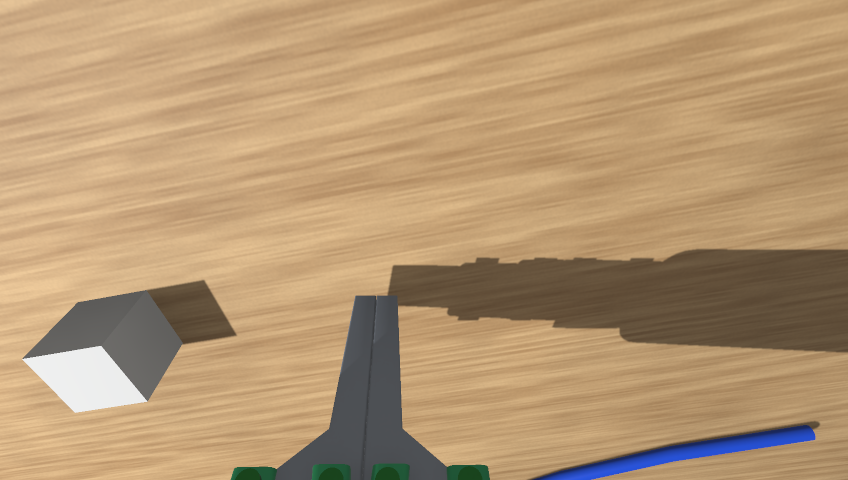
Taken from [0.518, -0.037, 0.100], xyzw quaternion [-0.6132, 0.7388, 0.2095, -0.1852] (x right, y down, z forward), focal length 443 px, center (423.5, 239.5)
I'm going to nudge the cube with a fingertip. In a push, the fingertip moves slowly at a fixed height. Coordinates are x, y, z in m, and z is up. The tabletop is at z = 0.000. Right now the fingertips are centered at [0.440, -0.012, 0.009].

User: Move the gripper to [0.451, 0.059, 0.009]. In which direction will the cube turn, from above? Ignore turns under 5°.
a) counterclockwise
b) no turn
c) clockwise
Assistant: a

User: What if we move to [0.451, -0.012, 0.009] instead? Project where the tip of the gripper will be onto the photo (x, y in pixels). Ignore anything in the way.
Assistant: [368, 281]

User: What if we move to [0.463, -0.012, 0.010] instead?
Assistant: [355, 242]

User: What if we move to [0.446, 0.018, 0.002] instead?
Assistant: [272, 293]
